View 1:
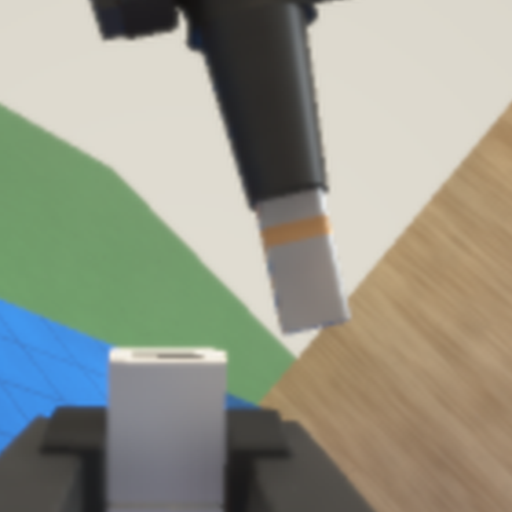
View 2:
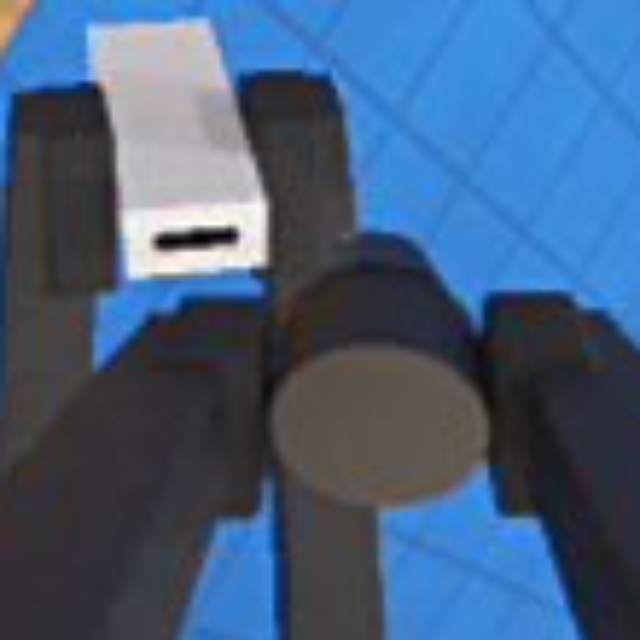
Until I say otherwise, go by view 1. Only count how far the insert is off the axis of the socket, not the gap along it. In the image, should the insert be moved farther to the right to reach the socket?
No

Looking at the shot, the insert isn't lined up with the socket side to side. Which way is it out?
Right

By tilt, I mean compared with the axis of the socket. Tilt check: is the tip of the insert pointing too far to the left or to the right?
right

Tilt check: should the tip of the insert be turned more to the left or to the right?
left

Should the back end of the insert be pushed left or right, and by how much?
Right, 13°

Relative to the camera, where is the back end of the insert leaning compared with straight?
Away from the camera

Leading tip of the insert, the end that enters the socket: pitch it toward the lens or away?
Away
